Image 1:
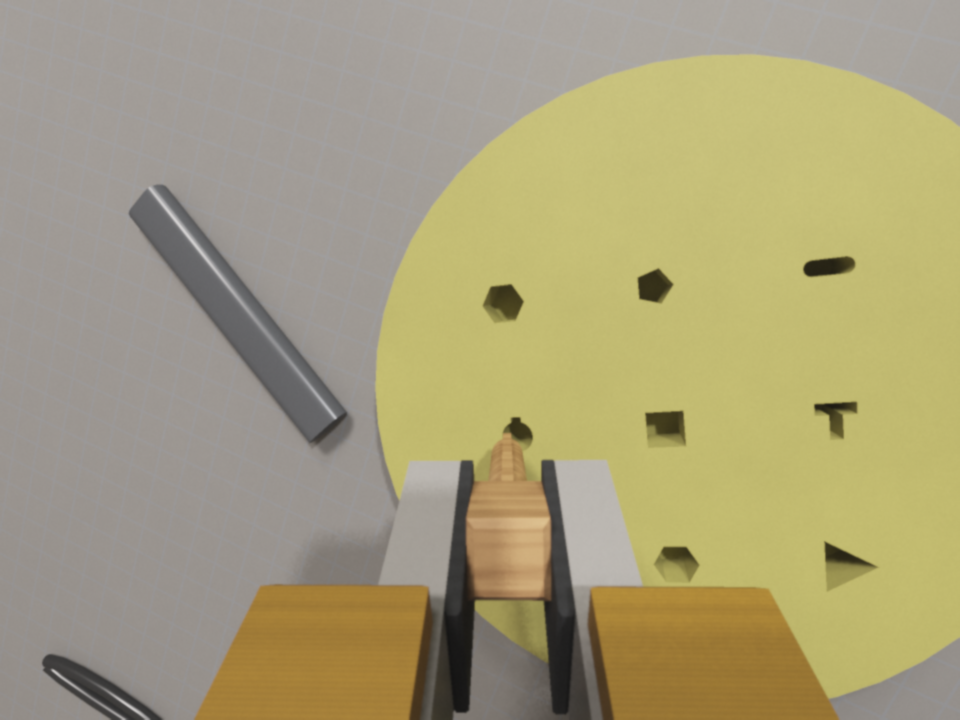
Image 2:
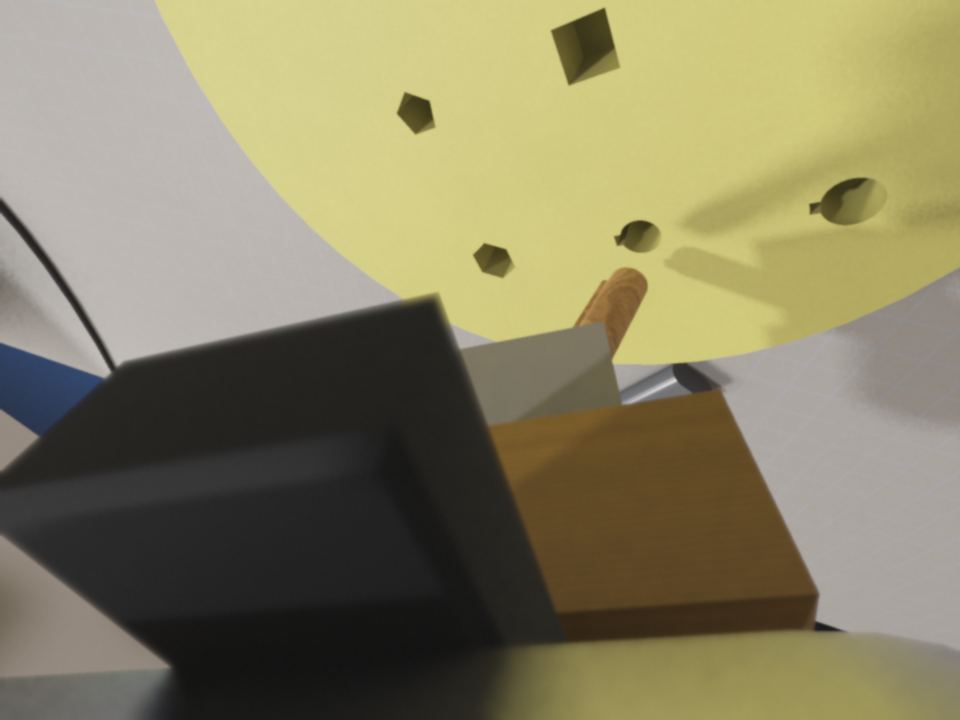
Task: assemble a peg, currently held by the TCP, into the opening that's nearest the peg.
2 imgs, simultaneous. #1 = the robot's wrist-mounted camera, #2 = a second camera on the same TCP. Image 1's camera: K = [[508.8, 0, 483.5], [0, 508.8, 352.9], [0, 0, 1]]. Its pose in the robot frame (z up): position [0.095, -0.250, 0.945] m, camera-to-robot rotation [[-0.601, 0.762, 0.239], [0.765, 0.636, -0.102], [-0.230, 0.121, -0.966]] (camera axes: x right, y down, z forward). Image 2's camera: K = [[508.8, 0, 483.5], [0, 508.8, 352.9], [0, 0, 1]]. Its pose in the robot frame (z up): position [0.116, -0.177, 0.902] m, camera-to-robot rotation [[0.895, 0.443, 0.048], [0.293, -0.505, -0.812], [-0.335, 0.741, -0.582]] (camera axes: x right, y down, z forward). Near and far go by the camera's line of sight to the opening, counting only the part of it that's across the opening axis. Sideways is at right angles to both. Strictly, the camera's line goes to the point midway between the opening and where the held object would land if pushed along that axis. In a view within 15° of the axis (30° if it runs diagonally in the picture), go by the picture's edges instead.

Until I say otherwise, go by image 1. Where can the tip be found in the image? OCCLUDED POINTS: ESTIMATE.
(507, 453)
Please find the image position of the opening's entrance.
(517, 436)
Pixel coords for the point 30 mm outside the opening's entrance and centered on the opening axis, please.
(494, 474)
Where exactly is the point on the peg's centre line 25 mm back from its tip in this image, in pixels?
(507, 482)
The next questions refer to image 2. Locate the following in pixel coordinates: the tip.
(628, 284)
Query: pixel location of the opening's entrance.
(640, 237)
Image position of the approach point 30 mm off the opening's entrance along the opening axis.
(614, 338)
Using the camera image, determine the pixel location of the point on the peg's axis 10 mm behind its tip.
(612, 312)
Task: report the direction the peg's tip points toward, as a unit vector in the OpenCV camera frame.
[0.47, -0.60, 0.65]
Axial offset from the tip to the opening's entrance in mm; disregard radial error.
15.4 mm
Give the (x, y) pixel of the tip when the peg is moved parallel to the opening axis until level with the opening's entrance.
(640, 237)
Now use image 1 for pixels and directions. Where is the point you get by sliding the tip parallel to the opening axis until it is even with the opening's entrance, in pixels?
(517, 436)
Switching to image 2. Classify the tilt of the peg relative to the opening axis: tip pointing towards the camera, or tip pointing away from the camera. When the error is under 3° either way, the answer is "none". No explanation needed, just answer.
away
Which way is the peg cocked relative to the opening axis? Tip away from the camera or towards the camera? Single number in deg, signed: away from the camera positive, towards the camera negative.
9
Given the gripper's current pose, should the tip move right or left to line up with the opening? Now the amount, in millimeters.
0.0 mm
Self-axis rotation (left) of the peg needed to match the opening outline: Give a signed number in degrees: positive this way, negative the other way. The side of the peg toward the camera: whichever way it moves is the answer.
5
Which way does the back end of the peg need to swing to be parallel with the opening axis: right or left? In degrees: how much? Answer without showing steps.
right, 8°
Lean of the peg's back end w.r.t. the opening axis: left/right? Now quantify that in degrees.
left, 8°
